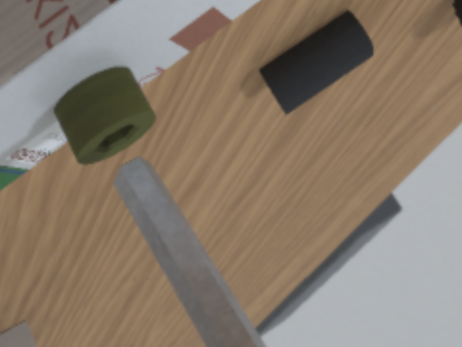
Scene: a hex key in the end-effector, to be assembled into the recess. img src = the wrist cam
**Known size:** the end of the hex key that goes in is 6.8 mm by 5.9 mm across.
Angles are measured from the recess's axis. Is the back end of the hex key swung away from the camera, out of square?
No
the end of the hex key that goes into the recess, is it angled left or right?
left
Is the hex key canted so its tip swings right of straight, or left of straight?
Left
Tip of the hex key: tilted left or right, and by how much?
Left by 3°
